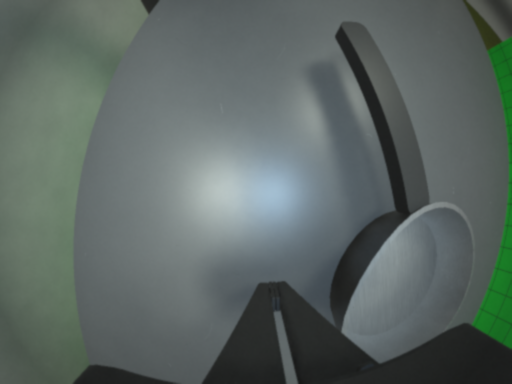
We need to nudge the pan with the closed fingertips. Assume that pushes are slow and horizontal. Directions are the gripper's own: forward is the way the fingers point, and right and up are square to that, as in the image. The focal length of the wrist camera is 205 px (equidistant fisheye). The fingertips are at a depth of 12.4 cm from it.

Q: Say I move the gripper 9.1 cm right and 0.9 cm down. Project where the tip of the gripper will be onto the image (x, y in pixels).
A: (387, 279)

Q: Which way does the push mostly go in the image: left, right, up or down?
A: right

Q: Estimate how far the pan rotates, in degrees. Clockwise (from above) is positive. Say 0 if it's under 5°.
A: 0

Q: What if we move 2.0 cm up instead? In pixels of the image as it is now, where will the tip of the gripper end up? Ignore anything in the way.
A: (271, 259)

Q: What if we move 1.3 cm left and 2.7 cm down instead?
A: (253, 320)
